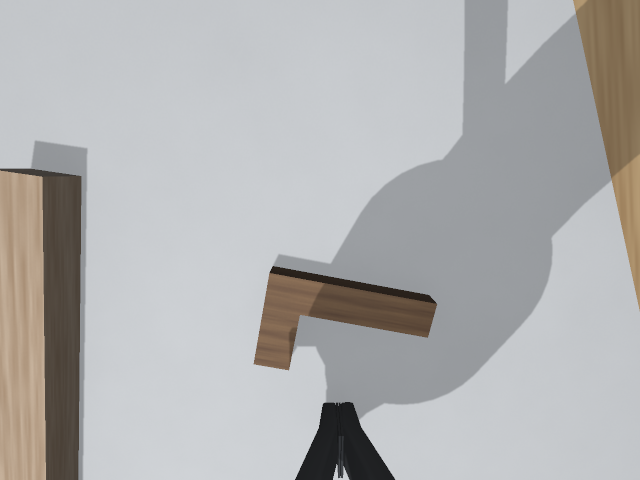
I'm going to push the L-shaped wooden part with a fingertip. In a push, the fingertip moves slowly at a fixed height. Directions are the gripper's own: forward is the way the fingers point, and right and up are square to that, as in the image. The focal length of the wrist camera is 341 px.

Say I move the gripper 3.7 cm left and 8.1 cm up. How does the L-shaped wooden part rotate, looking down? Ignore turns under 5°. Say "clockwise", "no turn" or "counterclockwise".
clockwise

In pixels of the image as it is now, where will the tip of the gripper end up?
[257, 264]

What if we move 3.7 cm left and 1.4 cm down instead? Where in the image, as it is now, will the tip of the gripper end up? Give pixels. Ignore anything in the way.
[264, 446]

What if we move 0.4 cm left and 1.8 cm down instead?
[329, 452]
